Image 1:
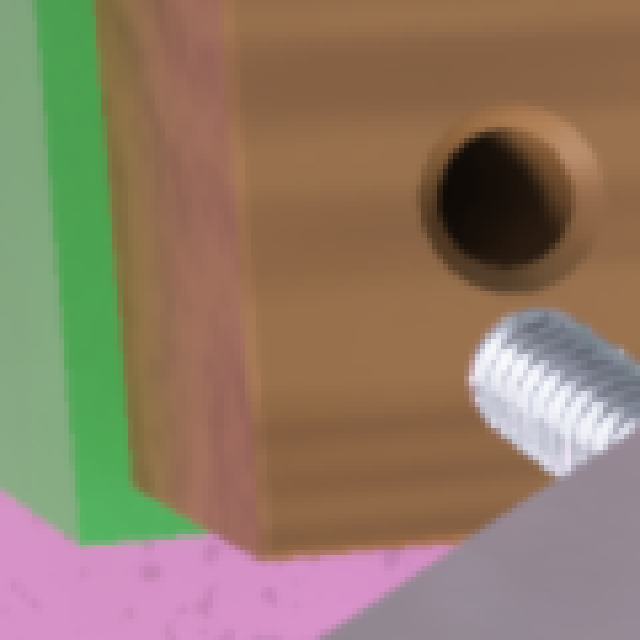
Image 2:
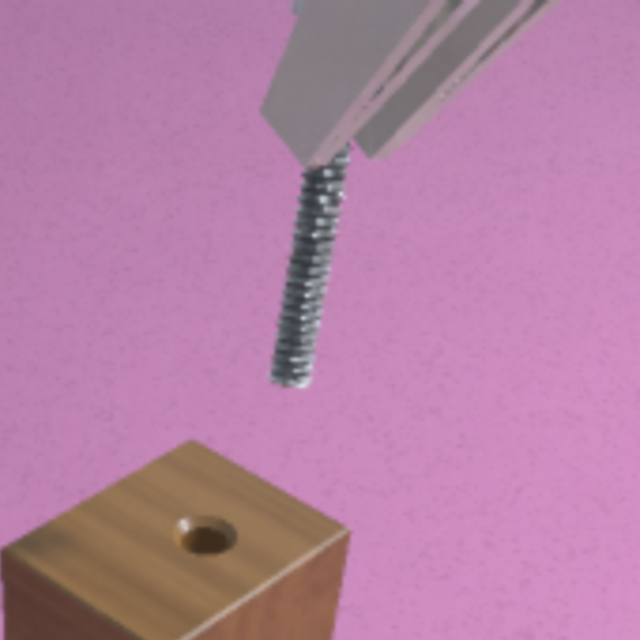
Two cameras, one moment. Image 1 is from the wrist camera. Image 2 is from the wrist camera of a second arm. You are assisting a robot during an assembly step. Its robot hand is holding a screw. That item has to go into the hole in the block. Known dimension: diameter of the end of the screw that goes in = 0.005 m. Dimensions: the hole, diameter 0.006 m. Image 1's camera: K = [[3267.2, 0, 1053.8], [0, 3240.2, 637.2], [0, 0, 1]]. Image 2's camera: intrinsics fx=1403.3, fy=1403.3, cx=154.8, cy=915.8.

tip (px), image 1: [530, 369]
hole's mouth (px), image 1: [513, 199]
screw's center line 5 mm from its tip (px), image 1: [589, 413]
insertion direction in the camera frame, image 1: [-0.44, -0.16, 0.88]
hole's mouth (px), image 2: [204, 535]
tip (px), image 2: [288, 382]
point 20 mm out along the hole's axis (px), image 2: [216, 387]
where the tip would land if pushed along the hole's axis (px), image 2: [269, 539]
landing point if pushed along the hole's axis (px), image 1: [377, 327]
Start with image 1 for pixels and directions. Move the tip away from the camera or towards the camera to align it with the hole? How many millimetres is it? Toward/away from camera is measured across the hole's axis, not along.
away, 4.8 mm
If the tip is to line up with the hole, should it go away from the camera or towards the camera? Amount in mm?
away, 4.8 mm
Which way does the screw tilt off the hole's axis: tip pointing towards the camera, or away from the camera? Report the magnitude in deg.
towards, 10 deg
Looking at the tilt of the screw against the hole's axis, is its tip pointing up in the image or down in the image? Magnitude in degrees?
up, 12 deg
